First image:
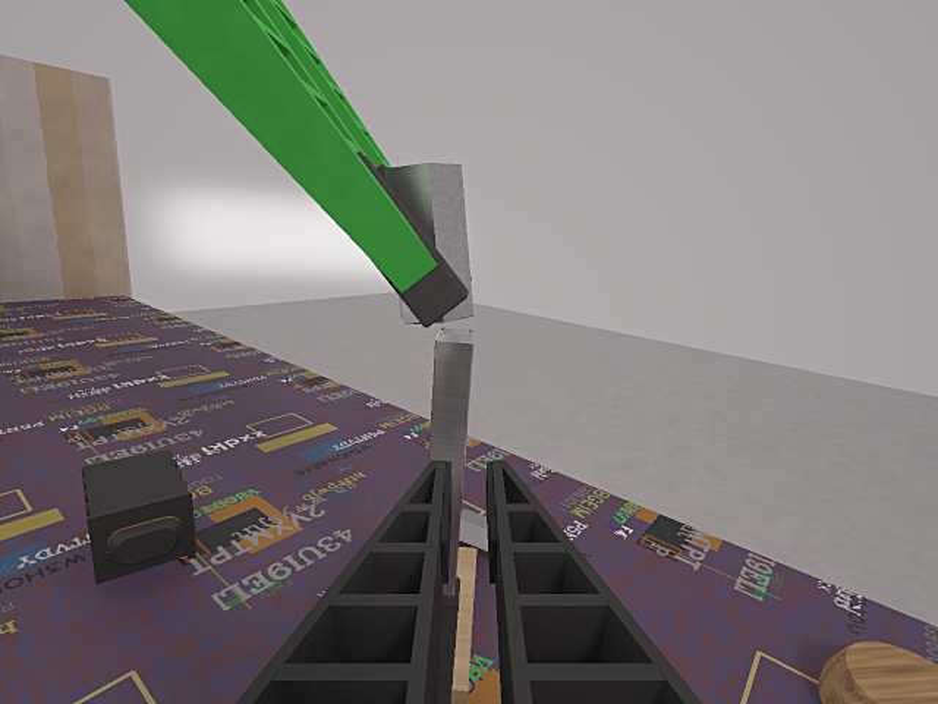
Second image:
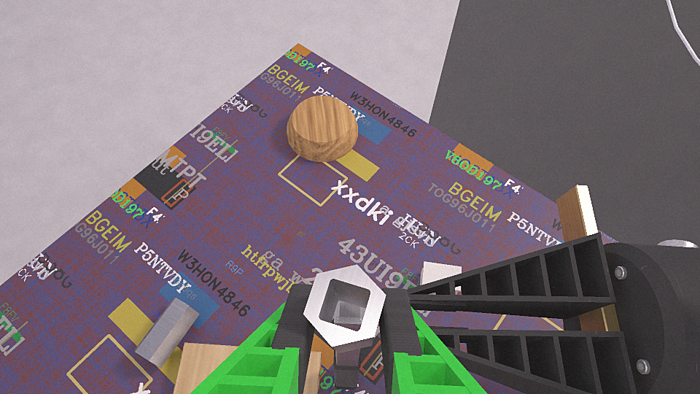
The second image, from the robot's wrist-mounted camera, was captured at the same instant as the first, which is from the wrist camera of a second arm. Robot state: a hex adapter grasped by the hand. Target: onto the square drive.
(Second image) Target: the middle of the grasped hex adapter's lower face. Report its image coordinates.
(349, 320)
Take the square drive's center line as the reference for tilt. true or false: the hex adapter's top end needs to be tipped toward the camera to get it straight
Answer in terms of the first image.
true
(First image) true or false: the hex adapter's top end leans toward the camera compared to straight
false
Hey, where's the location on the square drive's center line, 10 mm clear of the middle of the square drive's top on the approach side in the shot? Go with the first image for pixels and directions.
(458, 292)
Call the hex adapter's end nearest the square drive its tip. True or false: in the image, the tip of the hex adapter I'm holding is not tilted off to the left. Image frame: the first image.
True
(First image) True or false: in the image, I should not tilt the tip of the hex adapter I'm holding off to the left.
False
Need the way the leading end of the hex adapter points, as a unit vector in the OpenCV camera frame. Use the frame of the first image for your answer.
[0.08, 0.97, 0.22]
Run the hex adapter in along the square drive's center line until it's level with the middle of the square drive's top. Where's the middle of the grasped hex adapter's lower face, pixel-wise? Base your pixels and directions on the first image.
(435, 330)
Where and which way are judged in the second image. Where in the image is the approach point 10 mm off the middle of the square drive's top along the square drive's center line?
(350, 297)
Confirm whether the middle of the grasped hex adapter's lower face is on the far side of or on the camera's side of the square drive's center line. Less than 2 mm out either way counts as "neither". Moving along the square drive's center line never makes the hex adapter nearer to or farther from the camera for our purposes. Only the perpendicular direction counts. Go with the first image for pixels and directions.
neither
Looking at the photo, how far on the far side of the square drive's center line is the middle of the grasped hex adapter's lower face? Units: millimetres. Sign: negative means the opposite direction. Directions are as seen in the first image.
0.4
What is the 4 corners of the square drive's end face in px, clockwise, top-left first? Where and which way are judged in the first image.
(441, 327), (471, 329), (471, 336), (439, 334)
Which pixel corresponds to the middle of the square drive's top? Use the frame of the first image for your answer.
(455, 331)
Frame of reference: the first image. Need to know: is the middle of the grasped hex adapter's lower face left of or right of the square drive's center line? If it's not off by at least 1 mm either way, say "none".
Left
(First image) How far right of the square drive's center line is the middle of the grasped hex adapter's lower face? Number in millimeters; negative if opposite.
-5.1
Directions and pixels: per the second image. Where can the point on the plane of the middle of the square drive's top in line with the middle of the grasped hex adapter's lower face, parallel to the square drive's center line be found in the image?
(348, 323)
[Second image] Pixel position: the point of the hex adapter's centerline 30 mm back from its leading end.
(345, 307)
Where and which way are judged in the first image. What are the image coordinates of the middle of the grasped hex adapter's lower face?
(436, 317)
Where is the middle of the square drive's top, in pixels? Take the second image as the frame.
(349, 307)
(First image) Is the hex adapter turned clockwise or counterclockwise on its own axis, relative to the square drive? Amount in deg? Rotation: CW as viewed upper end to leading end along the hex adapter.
Clockwise, 15°
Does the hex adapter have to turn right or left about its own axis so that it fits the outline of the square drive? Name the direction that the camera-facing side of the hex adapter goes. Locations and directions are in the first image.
Right
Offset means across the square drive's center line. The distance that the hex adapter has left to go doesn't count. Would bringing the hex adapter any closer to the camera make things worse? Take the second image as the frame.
Yes
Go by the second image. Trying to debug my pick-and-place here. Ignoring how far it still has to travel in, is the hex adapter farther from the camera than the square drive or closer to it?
Closer
